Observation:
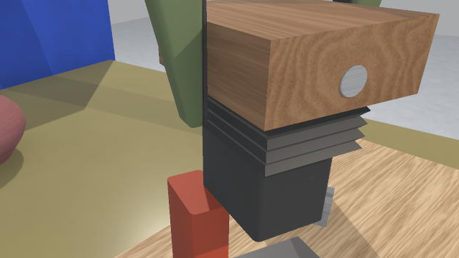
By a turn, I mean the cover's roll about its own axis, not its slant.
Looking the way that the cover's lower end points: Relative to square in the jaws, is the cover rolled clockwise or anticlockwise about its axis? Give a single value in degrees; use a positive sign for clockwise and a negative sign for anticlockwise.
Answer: 0
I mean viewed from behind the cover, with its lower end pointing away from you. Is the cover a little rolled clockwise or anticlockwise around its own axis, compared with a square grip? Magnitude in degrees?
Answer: 0 degrees
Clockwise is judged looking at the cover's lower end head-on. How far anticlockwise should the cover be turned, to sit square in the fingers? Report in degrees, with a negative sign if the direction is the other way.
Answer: 0
